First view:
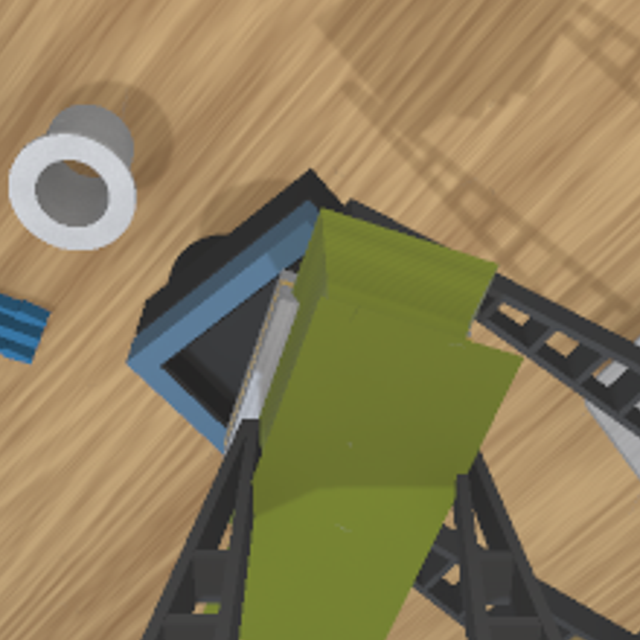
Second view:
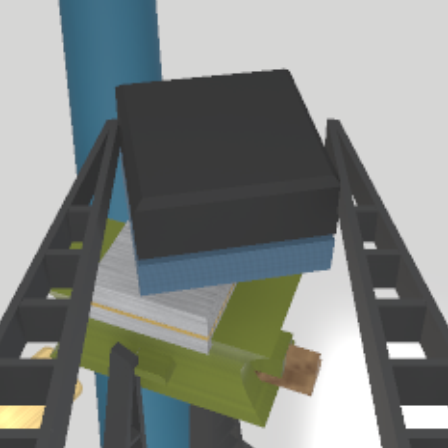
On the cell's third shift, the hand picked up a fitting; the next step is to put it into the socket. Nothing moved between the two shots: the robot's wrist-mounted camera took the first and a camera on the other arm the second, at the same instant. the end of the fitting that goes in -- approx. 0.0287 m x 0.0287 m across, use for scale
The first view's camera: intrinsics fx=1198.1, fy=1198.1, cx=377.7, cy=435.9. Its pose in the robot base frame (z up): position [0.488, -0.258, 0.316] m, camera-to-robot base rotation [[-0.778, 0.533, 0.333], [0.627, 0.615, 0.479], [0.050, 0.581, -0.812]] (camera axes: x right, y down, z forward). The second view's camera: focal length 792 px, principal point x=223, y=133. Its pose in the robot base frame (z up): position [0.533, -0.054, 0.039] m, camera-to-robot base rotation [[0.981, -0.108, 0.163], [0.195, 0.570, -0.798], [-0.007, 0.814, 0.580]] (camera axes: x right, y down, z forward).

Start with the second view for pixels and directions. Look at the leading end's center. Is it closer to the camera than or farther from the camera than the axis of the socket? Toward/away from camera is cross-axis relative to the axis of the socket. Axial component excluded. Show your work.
The second view: leading end at x=170, y=255, socket at x=218, y=214
The first view: leading end at x=344, y=373, socket at x=294, y=377
Let g be the gap along the axis, d the offset away from the second view's camera, and s the offset to the right in the second view
s ≈ -10.6 mm
In the second view it looks 9.2 mm out along the axis: 0.71 g - 0.7 d - 0.03 s = 9.2
In the first view it looks 7.6 mm across the axis (right is positive): -0.81 d - 0.58 s = 7.6
Solving: g = 10.7 mm, d = -1.8 mm
=> closer
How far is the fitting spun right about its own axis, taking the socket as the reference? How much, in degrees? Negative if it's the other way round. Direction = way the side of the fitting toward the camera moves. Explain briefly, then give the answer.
Across its leading end, its midline runs from x=114, y=239 to x=228, y=271
Matched to the socket, that would run from x=108, y=263 to x=230, y=247
So it's rolled about 31° left
=> -31
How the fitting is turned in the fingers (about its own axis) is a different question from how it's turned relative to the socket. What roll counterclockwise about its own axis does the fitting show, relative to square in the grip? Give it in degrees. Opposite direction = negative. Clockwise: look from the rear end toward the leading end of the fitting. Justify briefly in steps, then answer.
Across its leading end, its midline runs from x=114, y=239 to x=228, y=271
Square in the fingers, that would run from x=126, y=228 to x=218, y=285
So it's rolled about 19° clockwise
=> -19
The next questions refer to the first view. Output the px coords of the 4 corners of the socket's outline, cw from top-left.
x=164, y=366, x=303, y=259, x=422, y=387, x=286, y=482
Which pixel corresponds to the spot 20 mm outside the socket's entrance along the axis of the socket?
x=288, y=445
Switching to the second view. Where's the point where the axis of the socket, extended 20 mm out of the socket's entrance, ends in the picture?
x=217, y=277
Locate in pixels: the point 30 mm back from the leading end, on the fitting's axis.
x=173, y=342
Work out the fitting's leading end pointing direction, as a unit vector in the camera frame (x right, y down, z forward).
[0.01, -0.80, -0.60]
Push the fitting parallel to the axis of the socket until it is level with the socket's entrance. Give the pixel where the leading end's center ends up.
x=169, y=221
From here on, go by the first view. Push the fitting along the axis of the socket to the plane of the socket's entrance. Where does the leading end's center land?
x=345, y=339
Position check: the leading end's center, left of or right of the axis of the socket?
right
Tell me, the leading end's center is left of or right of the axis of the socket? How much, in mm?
right, 7.8 mm
